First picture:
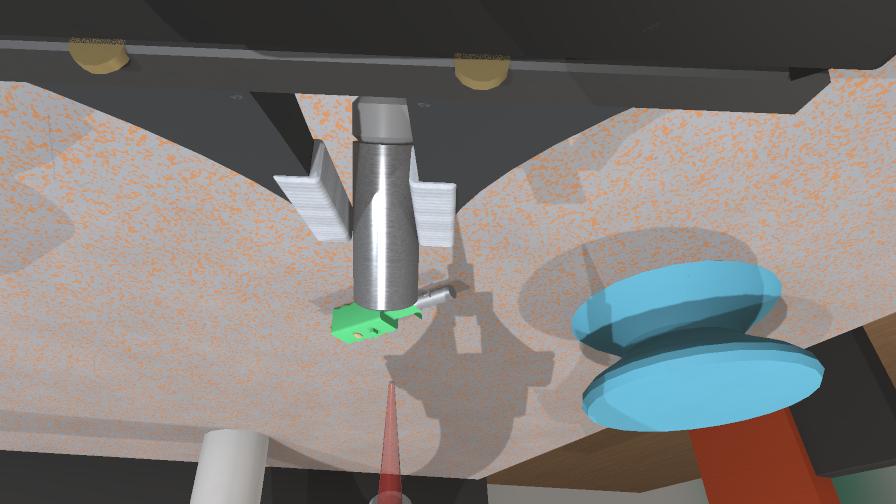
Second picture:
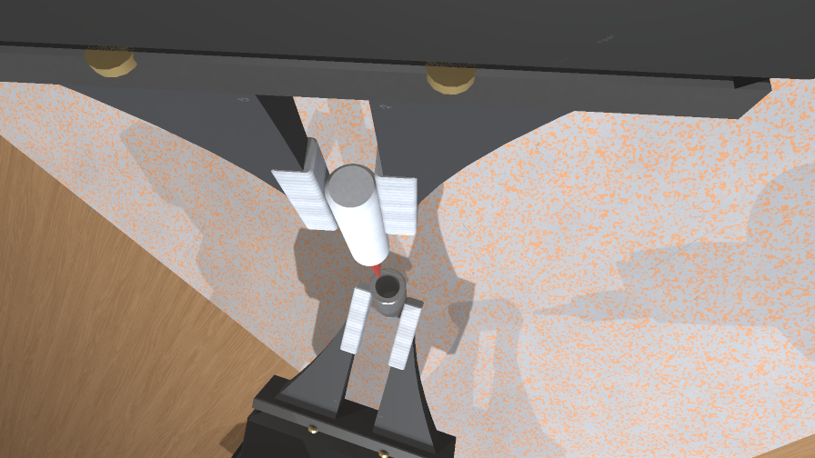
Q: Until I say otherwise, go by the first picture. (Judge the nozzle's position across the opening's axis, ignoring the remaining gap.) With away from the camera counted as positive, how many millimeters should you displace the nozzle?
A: 1.3 mm
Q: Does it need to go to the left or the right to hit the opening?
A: left
